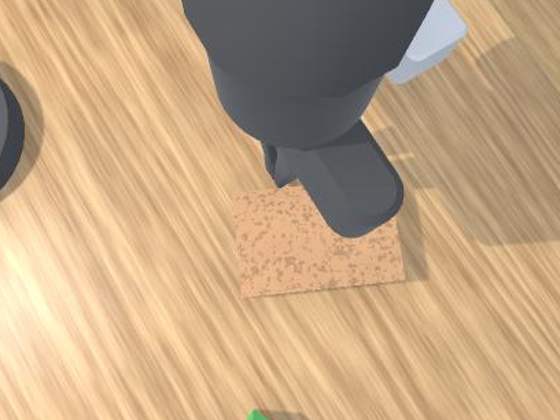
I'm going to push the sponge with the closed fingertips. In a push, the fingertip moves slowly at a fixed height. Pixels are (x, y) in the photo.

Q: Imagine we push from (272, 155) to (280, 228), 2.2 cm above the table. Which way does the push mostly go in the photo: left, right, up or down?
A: down

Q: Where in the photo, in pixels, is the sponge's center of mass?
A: (315, 238)

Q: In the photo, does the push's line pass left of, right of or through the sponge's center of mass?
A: Left of it

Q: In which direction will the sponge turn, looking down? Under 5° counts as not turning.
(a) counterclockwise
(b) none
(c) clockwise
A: a
